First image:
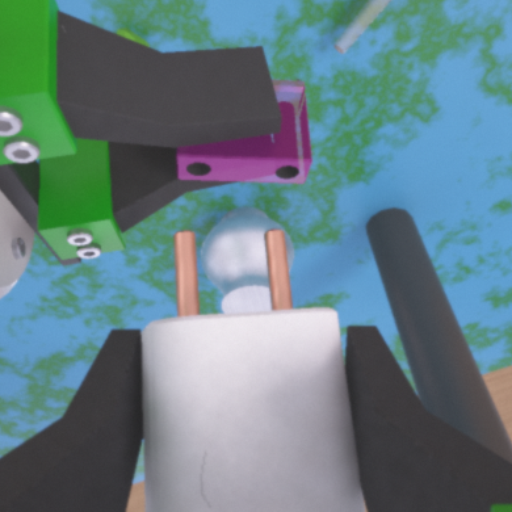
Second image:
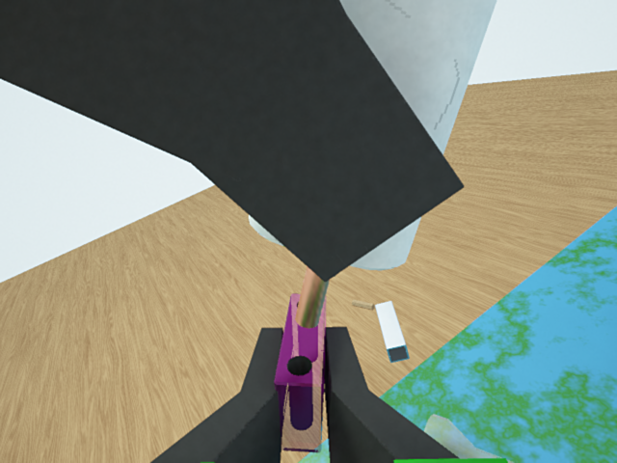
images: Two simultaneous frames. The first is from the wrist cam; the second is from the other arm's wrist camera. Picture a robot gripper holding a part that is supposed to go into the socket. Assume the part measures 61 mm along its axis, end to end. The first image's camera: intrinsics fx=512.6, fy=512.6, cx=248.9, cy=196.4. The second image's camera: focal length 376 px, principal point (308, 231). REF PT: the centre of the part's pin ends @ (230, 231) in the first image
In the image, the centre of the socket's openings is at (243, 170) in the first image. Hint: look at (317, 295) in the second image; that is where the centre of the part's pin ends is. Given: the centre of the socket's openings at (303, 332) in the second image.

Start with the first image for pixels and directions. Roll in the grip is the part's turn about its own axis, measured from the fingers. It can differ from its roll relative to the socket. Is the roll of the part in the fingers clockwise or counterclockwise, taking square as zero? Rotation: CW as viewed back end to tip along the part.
clockwise
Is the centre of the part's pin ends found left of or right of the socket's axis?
left
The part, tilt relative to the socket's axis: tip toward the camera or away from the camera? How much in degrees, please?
toward, 12°
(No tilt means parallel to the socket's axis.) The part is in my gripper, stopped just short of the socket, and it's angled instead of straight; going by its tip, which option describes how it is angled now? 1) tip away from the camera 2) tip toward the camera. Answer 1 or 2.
2
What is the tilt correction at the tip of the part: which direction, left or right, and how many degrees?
Right, 4°
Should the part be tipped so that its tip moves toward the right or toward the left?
Its tip should move toward the right.
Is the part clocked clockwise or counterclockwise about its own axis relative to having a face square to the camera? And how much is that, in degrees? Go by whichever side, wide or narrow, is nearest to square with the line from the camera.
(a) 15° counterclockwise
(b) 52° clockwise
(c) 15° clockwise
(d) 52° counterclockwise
c
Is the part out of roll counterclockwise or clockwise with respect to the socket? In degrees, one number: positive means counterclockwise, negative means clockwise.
-10
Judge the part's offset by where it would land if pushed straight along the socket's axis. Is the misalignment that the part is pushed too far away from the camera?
Yes
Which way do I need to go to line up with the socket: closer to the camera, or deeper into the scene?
Closer to the camera.
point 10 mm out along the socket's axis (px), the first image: (244, 211)
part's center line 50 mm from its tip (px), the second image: (385, 22)
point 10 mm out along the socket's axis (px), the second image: (302, 297)
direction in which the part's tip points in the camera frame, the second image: [-0.19, 0.89, 0.41]
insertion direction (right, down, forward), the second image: [0.02, 0.87, 0.48]
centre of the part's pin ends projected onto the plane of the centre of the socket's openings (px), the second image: (317, 341)
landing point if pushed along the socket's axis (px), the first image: (230, 179)
